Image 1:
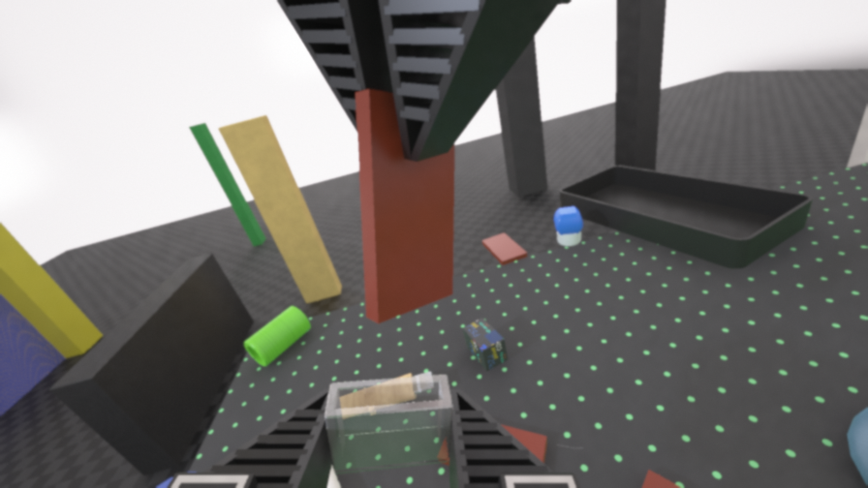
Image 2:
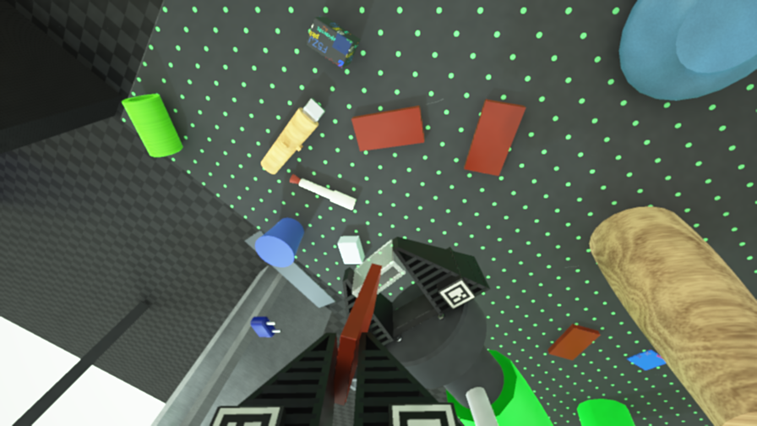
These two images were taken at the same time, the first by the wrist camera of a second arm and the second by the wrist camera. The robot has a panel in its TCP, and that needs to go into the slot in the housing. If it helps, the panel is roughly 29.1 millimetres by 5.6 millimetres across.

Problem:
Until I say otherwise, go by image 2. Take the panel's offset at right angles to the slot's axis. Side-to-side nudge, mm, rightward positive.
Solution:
3.2 mm

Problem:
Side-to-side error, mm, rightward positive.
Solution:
-3.2 mm

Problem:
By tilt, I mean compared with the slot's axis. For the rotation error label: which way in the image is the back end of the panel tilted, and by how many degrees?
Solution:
Left, 9°

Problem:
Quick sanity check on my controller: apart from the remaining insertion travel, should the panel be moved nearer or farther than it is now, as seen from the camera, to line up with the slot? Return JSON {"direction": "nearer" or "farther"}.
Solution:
{"direction": "farther"}

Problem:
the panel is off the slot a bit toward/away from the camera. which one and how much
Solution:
toward, 14.0 mm

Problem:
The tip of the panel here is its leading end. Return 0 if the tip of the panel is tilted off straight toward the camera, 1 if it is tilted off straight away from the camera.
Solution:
1

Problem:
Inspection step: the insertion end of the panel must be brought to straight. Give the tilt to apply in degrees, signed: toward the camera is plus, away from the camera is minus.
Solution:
10°

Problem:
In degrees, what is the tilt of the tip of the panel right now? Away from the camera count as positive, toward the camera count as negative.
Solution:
+10°

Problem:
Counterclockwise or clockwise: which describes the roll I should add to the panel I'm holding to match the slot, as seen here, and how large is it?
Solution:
Clockwise, 38°.

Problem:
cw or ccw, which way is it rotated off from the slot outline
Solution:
ccw

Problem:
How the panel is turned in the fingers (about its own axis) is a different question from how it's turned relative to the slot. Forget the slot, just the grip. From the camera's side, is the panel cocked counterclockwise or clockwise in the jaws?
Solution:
clockwise

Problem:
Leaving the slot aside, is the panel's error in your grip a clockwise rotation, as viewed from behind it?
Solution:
Yes
